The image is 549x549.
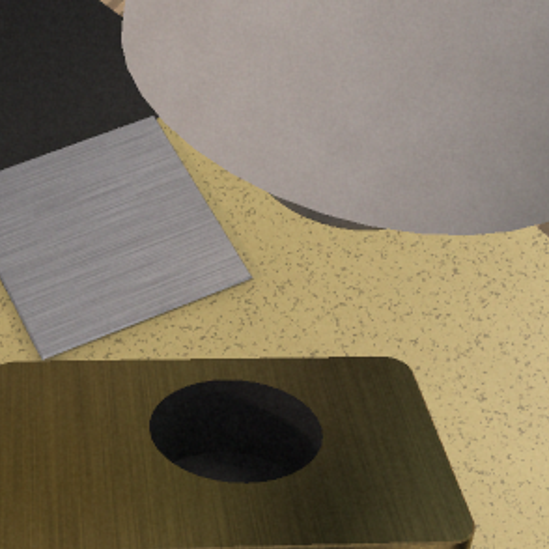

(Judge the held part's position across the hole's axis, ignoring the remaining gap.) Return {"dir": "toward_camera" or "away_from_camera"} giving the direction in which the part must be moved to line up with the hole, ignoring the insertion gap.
{"dir": "away_from_camera"}
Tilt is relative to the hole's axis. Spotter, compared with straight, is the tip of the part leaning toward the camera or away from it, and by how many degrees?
Away from the camera, 9°
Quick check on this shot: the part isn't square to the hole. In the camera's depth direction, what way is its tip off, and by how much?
Away from the camera, 9°
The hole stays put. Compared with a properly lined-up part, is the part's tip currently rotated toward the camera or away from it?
The tip is rotated 9° away from the camera.
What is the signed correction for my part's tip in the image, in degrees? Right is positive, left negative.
9°
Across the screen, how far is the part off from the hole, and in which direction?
6 mm to the right
